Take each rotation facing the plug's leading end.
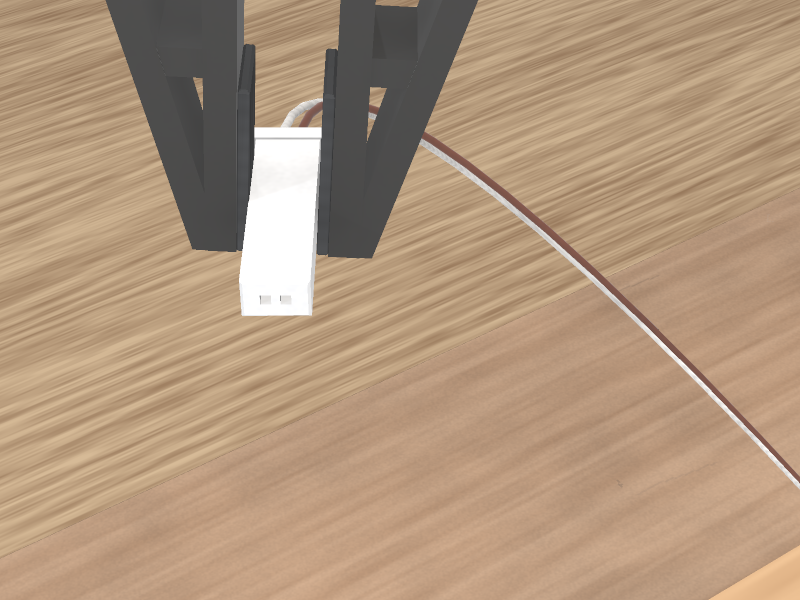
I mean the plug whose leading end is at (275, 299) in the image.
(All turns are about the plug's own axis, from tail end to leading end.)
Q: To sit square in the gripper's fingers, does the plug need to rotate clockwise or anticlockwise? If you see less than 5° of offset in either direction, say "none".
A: none
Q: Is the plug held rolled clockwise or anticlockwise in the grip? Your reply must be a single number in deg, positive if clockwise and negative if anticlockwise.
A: -4
